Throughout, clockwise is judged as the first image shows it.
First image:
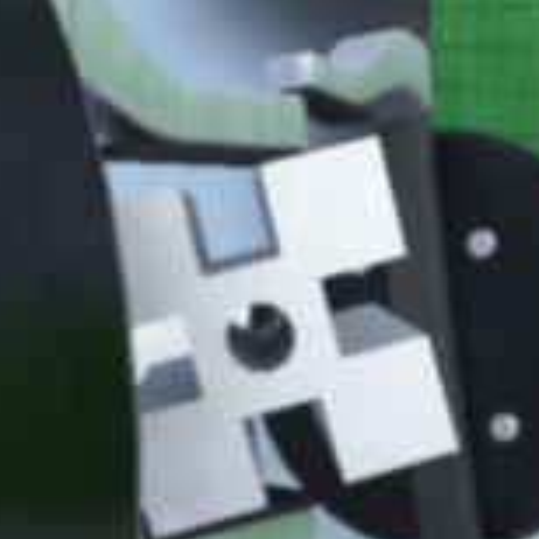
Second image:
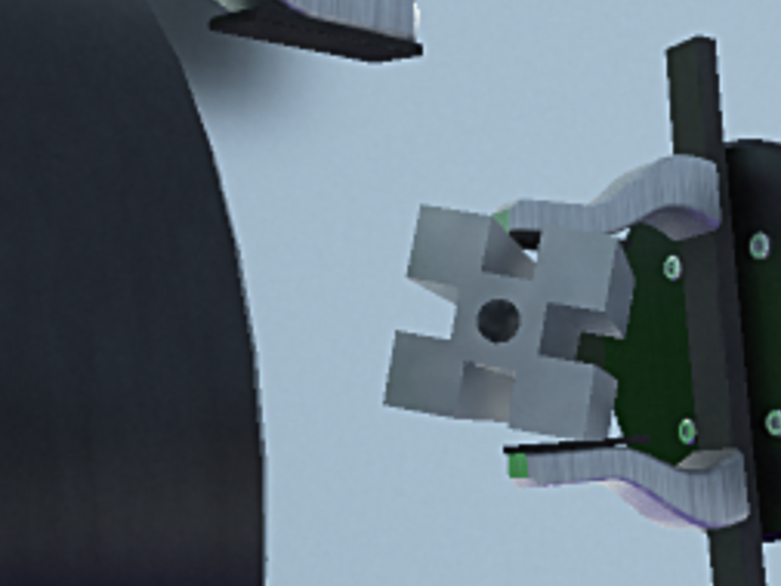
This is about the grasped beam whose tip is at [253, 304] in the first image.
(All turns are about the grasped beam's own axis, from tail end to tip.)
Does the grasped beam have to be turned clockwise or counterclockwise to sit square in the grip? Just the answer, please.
clockwise
